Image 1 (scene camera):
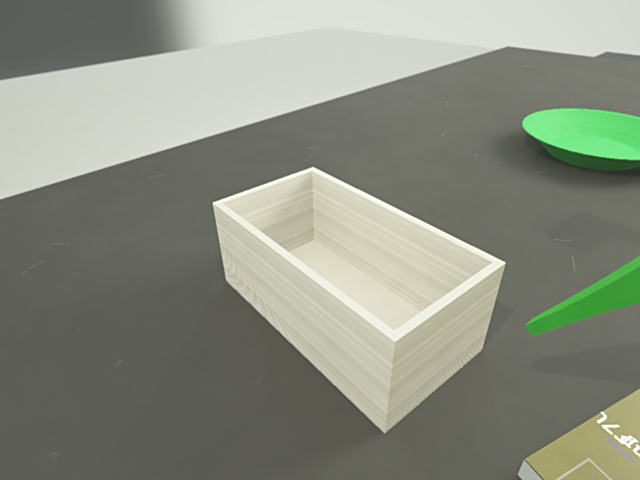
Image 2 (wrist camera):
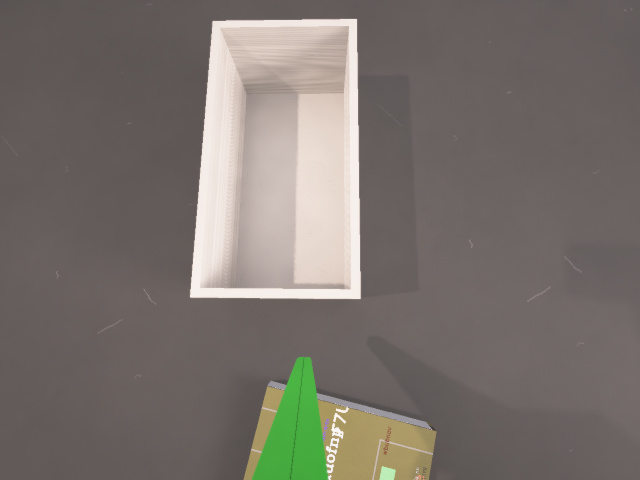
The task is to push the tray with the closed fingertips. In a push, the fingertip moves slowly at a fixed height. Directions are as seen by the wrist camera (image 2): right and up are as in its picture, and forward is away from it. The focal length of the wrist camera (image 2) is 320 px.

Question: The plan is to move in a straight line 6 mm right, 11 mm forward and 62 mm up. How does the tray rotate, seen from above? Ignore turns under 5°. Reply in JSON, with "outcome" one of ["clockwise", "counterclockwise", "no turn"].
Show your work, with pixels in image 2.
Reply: The push goes from (304, 360) to (318, 220).
In image 2, it goes mostly up.
The center of mass is at (288, 175). Projected to the push's height, it's at (281, 152).
The push's line passes right of the center of mass.
Pushing up, right of the center of mass, turns it counterclockwise.
Answer: {"outcome": "counterclockwise"}

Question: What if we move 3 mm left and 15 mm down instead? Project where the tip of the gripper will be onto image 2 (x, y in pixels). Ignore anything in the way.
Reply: (297, 396)
